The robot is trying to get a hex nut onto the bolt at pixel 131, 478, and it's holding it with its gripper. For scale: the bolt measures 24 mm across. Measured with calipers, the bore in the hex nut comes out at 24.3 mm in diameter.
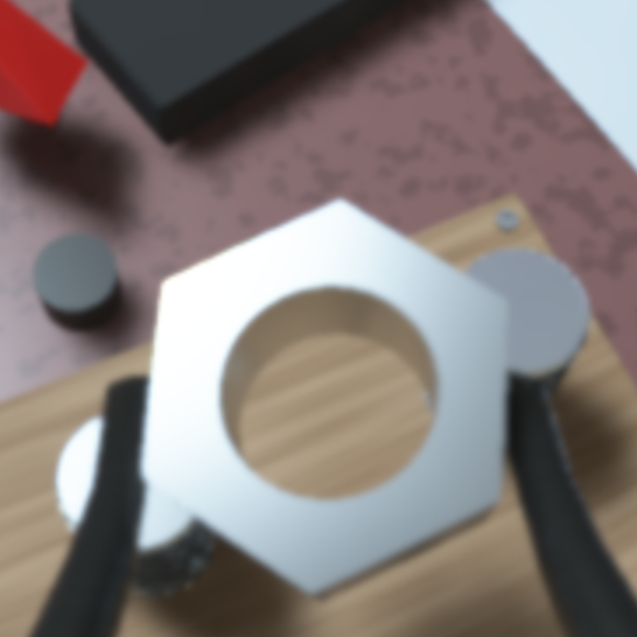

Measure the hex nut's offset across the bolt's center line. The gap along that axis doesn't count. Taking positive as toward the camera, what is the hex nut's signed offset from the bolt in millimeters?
+4.3 mm

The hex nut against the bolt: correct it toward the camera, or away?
away

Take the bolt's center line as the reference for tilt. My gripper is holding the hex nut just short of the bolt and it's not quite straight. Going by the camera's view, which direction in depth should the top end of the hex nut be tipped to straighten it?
Away from the camera

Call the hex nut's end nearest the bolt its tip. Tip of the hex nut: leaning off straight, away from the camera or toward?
Away

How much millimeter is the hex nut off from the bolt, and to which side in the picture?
28.4 mm to the right

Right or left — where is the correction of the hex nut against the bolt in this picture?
Left

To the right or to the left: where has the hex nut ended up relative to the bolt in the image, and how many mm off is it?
To the right, 28.4 mm

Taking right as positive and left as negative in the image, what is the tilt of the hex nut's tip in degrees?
7°

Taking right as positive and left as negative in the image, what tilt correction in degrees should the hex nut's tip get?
-7°

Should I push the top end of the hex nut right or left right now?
Right
